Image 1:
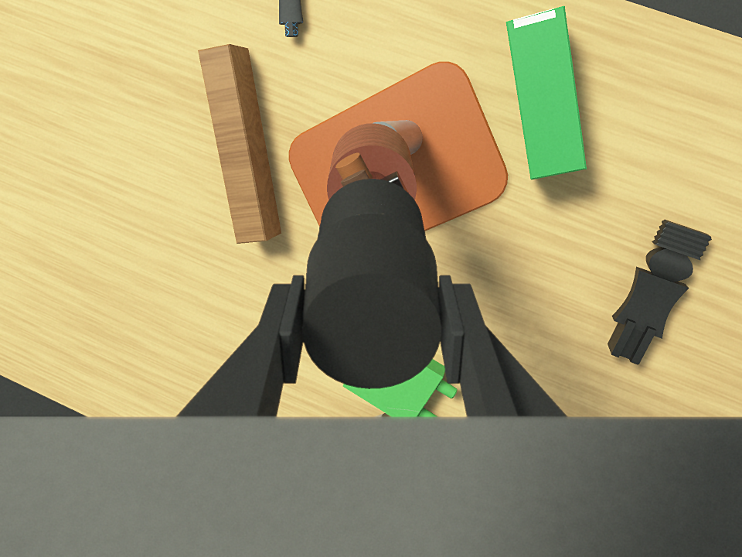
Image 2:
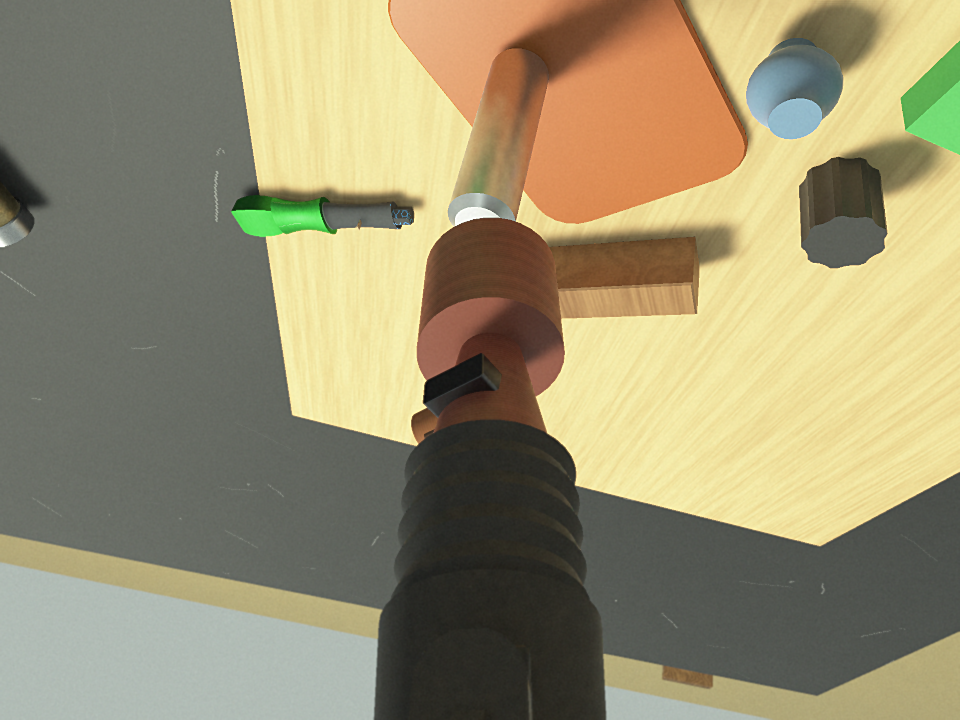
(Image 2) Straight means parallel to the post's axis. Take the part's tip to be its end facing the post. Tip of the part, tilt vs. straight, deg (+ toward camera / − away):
-17°

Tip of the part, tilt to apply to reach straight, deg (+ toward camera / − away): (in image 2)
17°

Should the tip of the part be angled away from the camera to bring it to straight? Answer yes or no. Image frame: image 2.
no

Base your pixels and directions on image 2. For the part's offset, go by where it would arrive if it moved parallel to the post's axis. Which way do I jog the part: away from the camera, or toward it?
away

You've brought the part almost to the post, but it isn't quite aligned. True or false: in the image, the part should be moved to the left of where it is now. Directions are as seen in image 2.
True

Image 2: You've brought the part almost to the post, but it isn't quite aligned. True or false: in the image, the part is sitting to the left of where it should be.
False

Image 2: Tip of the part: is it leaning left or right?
Left.

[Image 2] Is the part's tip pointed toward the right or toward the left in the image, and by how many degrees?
Toward the left, 8°

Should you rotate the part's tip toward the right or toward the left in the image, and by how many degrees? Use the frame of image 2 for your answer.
Toward the right, 8°
